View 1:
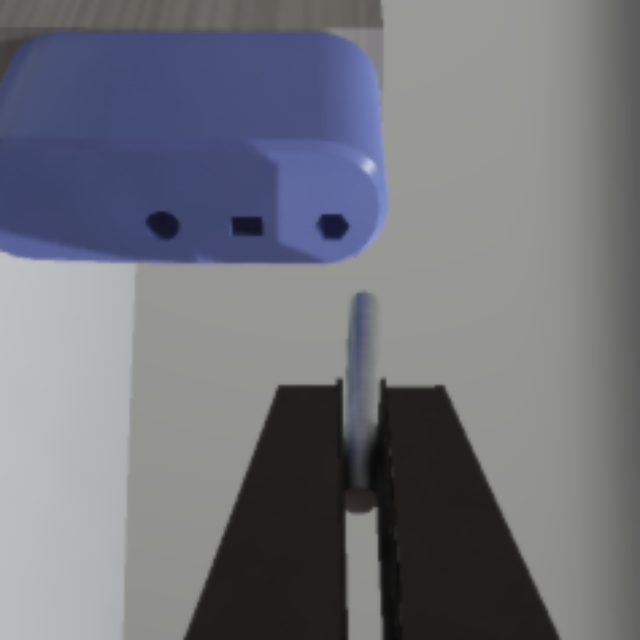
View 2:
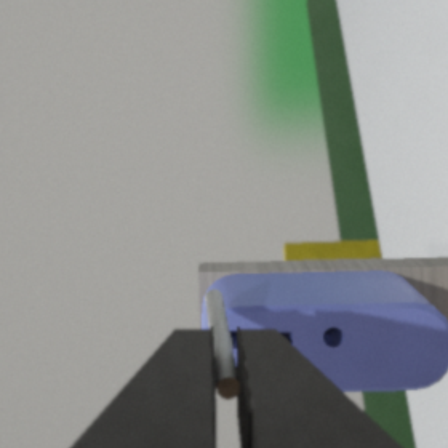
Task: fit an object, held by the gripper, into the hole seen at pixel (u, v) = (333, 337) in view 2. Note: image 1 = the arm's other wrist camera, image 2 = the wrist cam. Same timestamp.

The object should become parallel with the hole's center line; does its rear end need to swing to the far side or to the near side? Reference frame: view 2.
near side

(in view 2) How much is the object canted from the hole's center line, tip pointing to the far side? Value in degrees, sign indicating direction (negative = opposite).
-7

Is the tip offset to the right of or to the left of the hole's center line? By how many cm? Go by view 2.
left, 2.40 cm

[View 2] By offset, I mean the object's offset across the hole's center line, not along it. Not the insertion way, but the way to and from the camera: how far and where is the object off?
18.3 mm too close to the camera

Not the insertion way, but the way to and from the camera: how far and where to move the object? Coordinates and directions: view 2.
18.3 mm farther from the camera

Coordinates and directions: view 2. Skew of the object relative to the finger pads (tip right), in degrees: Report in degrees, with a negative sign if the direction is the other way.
-3
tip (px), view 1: [364, 304]
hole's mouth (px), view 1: [162, 225]
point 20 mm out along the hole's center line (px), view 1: [146, 314]
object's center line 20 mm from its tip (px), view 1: [362, 386]
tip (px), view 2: [213, 297]
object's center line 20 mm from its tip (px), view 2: [219, 333]
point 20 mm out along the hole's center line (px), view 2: [349, 367]
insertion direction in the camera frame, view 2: [0.01, 0.00, 1.00]
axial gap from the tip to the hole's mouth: 0.36 cm
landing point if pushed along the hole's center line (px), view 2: [213, 293]
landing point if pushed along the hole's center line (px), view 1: [363, 288]
